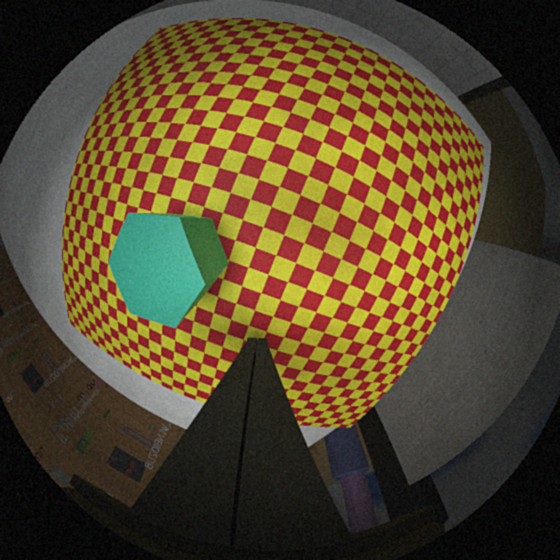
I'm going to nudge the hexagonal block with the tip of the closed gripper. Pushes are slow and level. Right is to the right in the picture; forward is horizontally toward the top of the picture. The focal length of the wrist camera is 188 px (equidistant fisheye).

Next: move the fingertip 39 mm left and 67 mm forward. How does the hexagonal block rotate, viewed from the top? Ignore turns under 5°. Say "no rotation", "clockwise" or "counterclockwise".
counterclockwise
